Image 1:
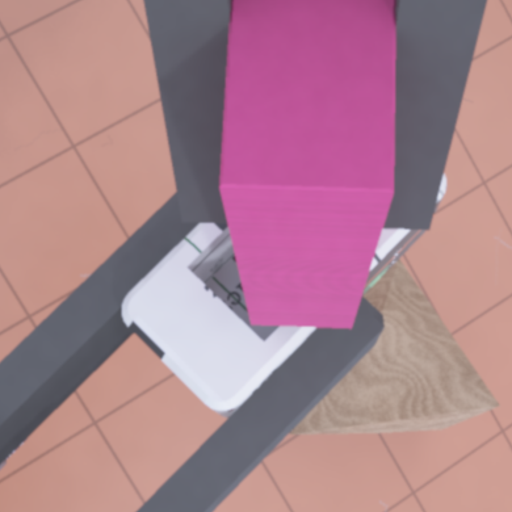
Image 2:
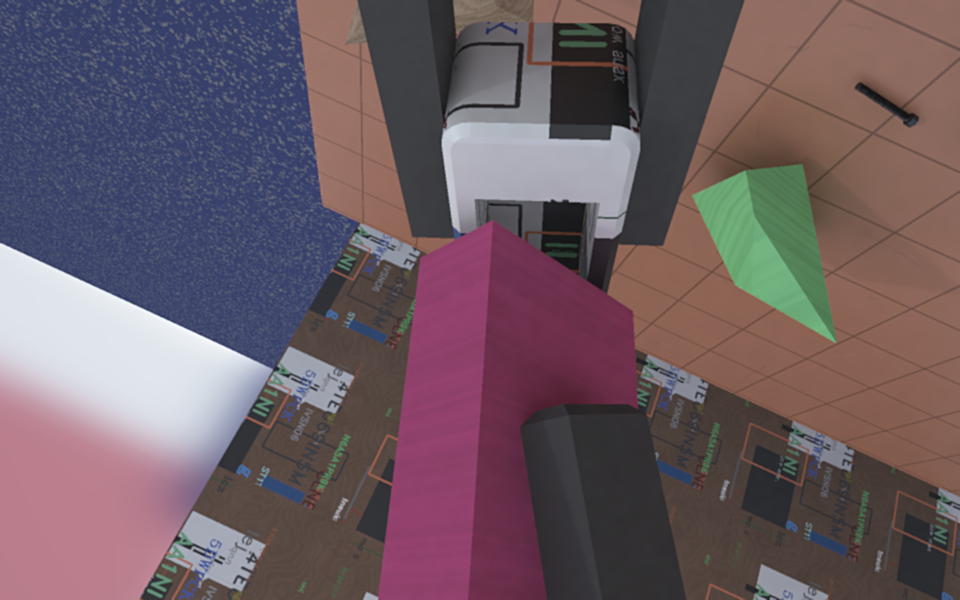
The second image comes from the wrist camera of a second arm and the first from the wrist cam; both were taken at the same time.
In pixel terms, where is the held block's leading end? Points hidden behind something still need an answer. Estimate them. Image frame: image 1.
(305, 221)
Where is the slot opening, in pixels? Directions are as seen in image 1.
(304, 224)
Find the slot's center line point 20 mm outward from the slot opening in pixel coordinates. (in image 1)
(304, 190)
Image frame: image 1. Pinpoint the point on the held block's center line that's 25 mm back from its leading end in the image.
(306, 170)
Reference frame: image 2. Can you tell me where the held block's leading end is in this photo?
(532, 284)
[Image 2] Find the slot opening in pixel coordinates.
(533, 271)
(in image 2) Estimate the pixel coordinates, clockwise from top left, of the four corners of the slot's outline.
(474, 198), (600, 202), (578, 327), (484, 322)
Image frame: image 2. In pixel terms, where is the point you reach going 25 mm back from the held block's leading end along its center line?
(528, 408)
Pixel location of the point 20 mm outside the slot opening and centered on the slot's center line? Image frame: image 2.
(529, 365)
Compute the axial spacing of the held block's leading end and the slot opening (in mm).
2.9
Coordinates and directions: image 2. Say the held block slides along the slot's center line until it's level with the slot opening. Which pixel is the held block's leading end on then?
(532, 271)
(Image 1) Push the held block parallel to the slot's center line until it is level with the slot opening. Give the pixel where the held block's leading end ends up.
(305, 225)
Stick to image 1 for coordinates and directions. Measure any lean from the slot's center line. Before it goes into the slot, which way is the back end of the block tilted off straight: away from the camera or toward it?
The back end is tilted 2° away from the camera.
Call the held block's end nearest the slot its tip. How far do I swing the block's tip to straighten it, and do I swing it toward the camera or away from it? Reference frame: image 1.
2°, away from the camera
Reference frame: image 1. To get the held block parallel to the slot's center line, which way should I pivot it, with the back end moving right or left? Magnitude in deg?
1° left
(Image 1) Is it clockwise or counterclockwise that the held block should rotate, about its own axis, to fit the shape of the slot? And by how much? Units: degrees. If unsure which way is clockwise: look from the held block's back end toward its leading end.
42° clockwise
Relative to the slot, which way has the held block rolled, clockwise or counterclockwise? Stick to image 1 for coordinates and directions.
counterclockwise
